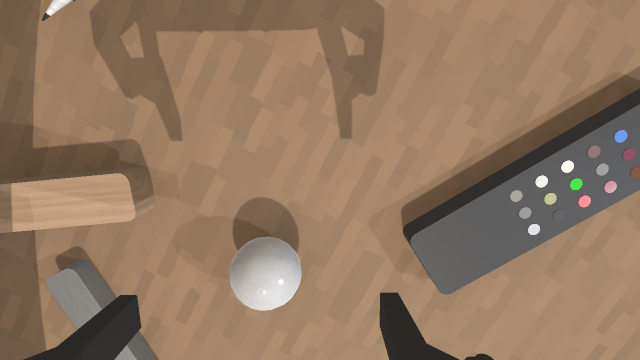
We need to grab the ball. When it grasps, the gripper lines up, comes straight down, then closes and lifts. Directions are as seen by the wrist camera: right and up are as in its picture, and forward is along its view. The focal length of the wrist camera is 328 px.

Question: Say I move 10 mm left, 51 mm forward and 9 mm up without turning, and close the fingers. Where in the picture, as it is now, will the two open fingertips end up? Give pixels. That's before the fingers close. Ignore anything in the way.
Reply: [173, 256] and [343, 254]

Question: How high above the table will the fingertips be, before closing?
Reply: 37 mm

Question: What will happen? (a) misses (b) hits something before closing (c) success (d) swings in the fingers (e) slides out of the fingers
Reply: e

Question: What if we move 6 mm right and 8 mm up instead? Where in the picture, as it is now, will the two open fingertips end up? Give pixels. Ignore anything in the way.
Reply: [153, 291] and [394, 289]

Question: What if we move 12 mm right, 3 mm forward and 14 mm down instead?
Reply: [175, 345] and [409, 342]

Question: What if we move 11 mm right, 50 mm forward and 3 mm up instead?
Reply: [210, 269] and [383, 267]

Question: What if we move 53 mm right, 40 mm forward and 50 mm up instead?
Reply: [287, 180] and [470, 178]

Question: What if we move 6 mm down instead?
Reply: [139, 326] and [379, 323]

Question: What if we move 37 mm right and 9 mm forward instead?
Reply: [241, 303] and [466, 301]

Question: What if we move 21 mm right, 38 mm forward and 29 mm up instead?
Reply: [224, 223] and [408, 221]
